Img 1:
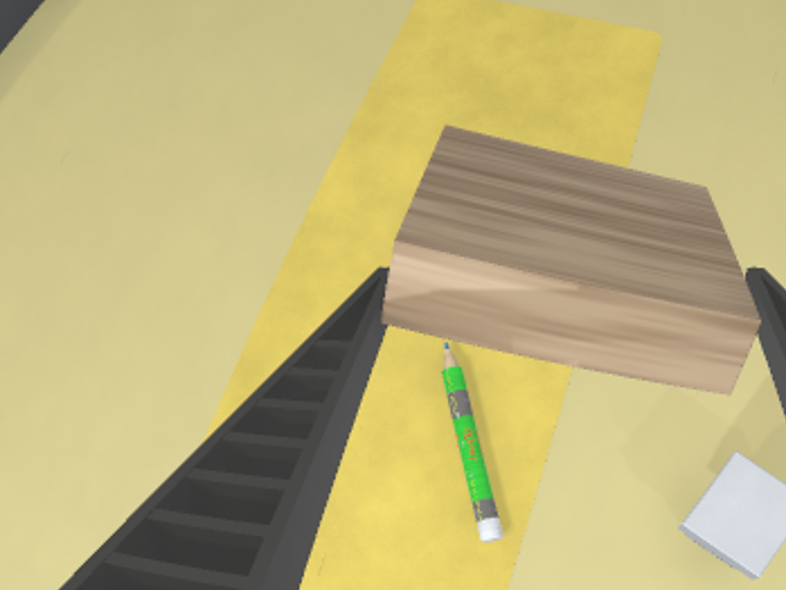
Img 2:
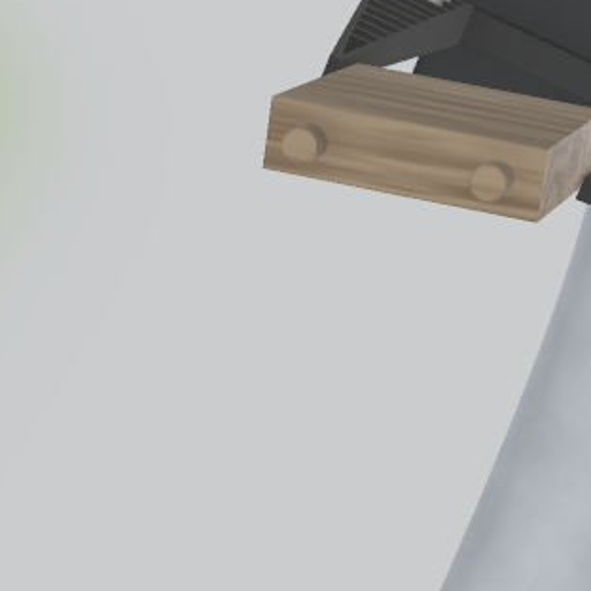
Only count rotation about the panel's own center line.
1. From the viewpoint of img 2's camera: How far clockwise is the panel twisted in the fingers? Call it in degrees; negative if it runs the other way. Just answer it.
-15

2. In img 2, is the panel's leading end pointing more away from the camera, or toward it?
toward
